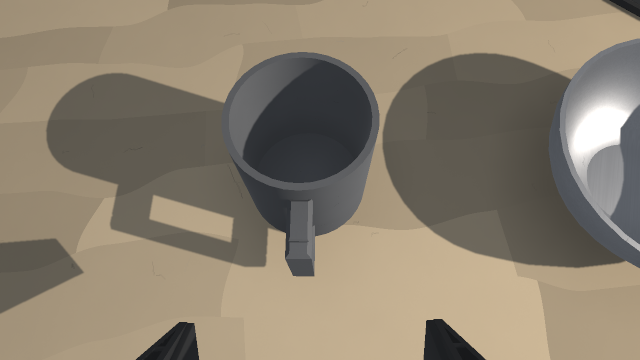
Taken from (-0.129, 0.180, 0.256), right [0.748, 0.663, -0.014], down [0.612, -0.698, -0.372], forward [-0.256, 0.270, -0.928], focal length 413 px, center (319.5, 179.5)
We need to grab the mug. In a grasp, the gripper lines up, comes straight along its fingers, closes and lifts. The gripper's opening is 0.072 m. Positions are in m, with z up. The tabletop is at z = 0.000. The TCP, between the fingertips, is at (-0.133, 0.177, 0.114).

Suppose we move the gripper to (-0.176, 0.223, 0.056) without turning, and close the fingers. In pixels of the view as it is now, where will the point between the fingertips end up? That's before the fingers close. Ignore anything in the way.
(314, 211)

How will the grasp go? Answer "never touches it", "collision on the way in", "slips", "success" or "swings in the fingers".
success

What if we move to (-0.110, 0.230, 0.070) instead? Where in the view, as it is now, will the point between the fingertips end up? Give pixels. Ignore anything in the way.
(435, 284)

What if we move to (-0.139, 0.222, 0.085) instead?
(375, 248)

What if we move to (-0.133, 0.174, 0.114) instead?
(305, 351)

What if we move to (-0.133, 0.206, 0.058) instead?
(357, 293)
